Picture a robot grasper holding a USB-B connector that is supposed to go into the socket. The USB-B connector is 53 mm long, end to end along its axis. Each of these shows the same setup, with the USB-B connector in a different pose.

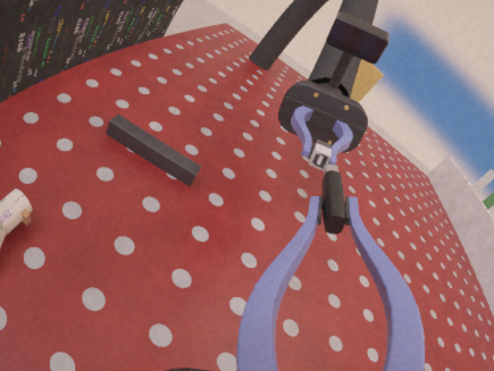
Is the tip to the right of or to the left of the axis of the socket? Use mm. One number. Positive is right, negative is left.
7.1
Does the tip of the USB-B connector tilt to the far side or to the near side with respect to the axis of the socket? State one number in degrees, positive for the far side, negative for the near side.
-9
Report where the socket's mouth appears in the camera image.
(320, 160)
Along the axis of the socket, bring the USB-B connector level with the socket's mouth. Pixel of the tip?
(330, 167)

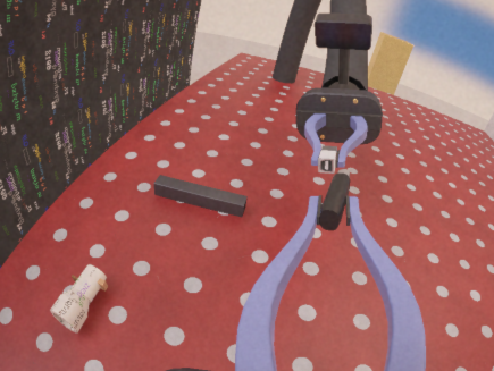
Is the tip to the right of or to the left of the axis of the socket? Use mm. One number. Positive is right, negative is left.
12.8
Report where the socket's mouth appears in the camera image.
(326, 165)
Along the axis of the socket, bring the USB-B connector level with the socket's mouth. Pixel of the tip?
(345, 167)

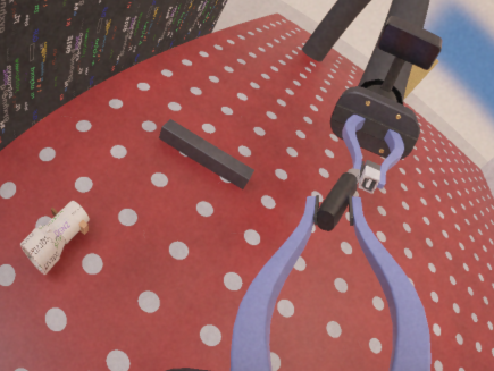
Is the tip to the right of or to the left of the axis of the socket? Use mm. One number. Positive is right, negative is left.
-10.4
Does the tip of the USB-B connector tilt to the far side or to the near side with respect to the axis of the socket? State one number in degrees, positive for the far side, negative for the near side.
-2
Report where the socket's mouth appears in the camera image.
(368, 184)
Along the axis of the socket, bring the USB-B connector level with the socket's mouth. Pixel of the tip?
(354, 172)

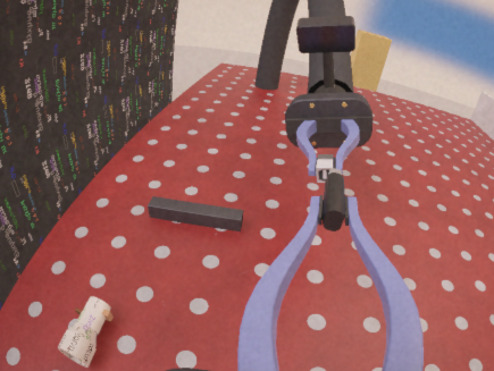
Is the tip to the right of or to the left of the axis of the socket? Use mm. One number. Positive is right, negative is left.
6.4
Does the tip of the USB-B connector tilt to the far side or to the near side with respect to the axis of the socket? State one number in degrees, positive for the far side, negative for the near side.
0
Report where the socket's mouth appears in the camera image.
(324, 175)
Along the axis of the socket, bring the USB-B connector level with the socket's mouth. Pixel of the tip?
(334, 170)

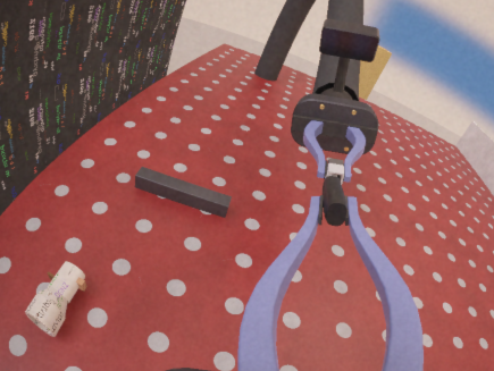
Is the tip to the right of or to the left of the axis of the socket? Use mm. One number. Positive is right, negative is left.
-3.2
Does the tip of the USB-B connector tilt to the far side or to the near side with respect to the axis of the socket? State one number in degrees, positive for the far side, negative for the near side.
9
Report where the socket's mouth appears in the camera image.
(334, 179)
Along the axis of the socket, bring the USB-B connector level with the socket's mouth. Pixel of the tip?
(330, 175)

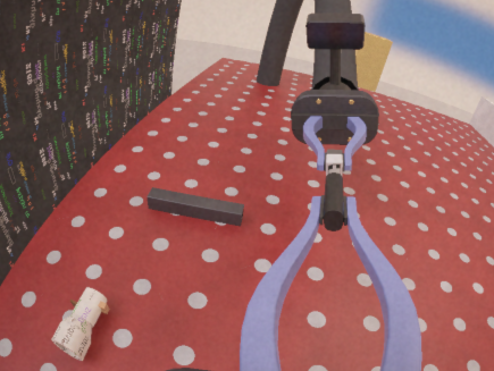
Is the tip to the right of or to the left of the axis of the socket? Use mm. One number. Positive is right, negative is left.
0.0
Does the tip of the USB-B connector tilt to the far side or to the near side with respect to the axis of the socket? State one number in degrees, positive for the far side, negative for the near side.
0
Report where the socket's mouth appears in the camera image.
(334, 170)
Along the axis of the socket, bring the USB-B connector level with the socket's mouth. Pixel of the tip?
(334, 170)

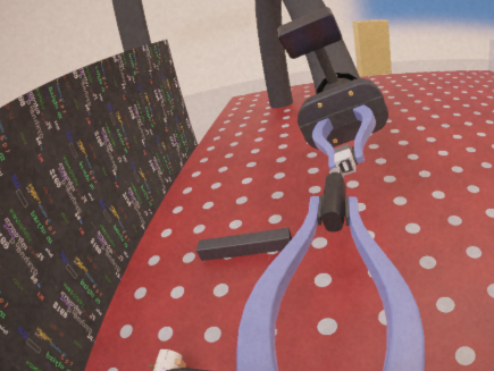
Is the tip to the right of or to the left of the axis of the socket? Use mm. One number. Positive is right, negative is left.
-6.0
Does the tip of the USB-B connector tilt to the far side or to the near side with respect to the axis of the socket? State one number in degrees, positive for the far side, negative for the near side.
-2
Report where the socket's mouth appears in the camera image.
(345, 166)
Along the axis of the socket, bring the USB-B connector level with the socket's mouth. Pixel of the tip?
(336, 172)

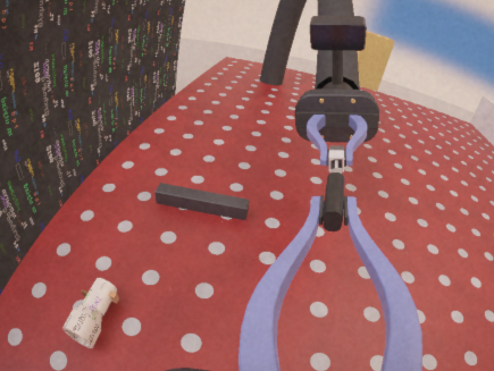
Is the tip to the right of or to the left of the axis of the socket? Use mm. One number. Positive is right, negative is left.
0.2
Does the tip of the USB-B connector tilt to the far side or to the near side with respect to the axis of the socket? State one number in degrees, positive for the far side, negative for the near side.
-1
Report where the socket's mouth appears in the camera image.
(336, 164)
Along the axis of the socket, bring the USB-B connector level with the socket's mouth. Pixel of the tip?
(336, 160)
